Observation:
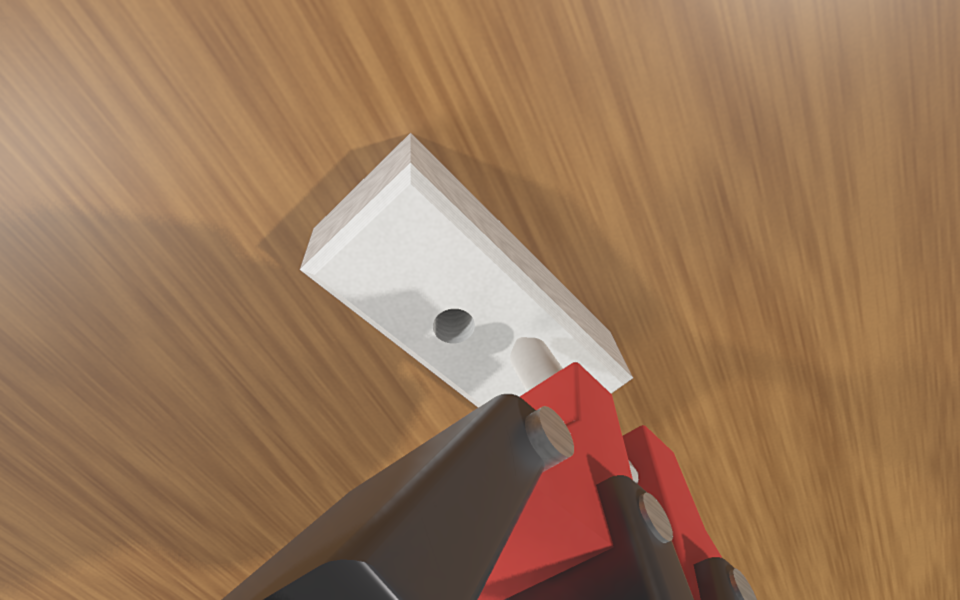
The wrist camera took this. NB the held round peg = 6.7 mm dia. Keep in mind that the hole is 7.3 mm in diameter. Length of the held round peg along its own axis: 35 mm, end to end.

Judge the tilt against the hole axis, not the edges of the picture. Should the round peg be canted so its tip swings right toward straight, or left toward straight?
Right
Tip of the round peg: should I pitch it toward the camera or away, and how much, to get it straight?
Toward, 4.1°
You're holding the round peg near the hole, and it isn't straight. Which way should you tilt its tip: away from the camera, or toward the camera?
toward
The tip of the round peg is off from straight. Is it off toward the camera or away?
away
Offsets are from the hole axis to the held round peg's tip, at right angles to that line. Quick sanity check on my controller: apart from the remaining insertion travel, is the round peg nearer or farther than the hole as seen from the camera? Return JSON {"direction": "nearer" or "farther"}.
{"direction": "farther"}
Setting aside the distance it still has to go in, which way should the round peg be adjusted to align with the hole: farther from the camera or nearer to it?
Nearer
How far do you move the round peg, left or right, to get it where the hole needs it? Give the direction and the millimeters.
10.9 mm left
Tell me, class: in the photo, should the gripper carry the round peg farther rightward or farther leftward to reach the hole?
It should carry it farther leftward.
